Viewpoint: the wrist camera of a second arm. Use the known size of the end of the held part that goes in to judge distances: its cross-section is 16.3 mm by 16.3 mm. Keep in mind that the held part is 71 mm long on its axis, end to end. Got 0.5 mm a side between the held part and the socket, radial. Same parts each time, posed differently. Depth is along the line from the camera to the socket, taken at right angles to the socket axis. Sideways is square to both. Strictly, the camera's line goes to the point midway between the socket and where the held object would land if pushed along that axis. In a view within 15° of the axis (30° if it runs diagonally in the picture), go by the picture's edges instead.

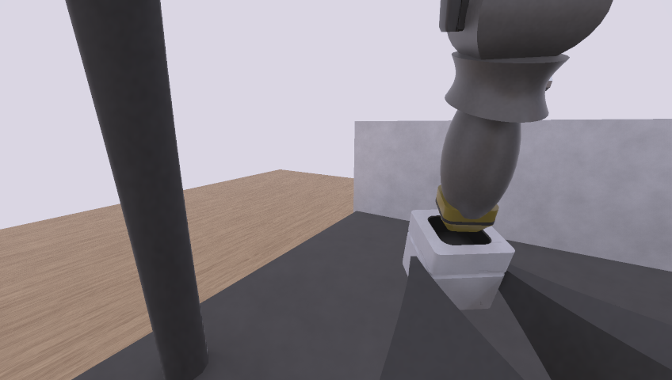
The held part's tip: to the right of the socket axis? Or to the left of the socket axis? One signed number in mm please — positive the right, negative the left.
0

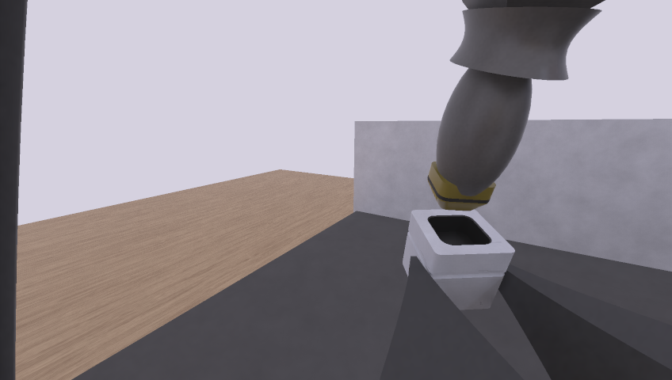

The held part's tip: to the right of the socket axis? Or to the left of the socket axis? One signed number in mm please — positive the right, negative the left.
-4

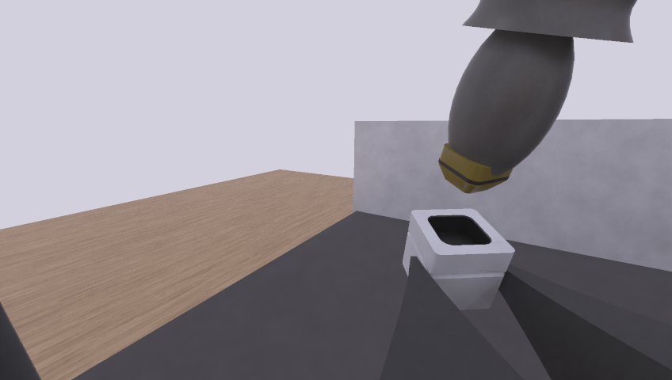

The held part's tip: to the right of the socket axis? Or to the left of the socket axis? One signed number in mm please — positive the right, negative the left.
-1

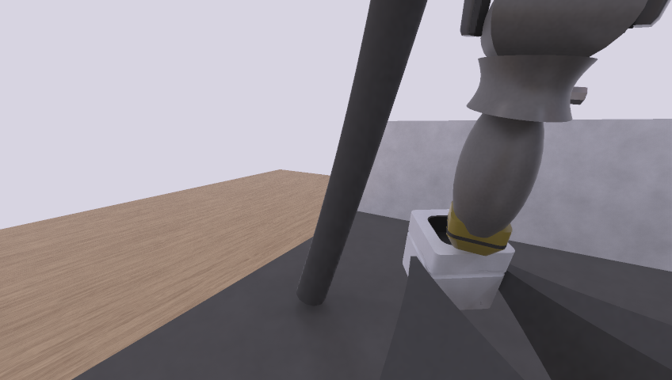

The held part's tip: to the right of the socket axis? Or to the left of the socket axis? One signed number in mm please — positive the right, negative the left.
+5

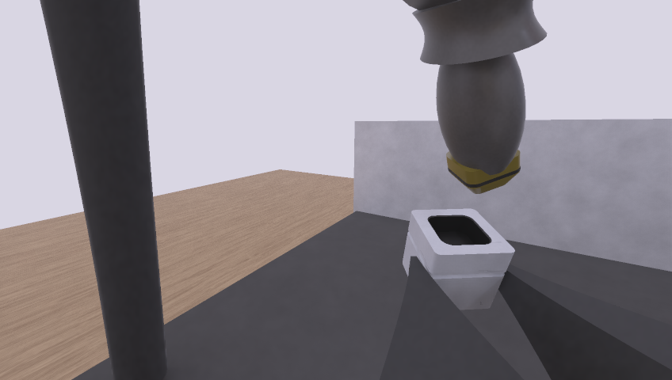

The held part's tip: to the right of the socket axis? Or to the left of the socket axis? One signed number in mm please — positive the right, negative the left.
+3

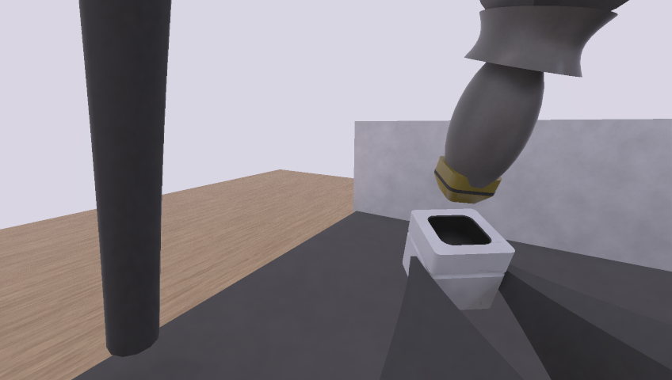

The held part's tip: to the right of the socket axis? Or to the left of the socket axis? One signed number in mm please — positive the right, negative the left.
-3
